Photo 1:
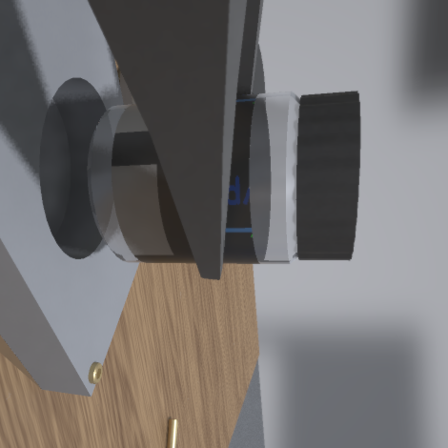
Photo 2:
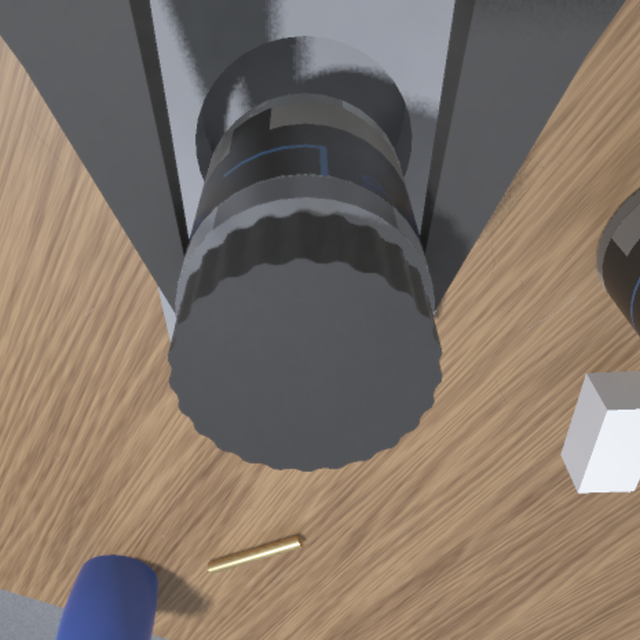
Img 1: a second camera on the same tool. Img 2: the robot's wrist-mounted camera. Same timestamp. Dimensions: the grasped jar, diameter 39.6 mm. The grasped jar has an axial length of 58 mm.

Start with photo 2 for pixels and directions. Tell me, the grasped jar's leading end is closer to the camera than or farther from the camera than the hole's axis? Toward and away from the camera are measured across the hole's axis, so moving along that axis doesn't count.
farther

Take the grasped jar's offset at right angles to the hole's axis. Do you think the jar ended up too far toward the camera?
No

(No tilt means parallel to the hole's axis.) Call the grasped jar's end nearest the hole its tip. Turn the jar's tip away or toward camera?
toward

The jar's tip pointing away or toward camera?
away
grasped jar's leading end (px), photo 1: (122, 187)
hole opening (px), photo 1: (84, 173)
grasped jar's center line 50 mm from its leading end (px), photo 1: (316, 180)
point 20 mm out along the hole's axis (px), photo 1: (159, 179)
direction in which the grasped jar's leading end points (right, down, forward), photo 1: [-0.97, -0.03, 0.23]
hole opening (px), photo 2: (303, 154)
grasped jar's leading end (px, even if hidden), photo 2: (304, 195)
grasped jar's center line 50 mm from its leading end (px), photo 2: (304, 344)
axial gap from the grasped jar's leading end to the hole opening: 0.0093 m
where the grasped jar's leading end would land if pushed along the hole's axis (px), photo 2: (303, 170)
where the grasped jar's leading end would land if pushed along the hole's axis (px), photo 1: (88, 184)

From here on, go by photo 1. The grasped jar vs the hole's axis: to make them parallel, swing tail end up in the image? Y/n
no

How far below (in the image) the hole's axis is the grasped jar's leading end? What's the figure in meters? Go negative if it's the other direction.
0.0027

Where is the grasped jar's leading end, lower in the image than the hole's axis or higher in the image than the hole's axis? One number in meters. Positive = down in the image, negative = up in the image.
0.0027

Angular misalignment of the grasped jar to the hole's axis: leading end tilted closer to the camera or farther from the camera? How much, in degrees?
farther, 6 degrees

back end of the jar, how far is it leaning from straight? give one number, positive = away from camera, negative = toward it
-6°
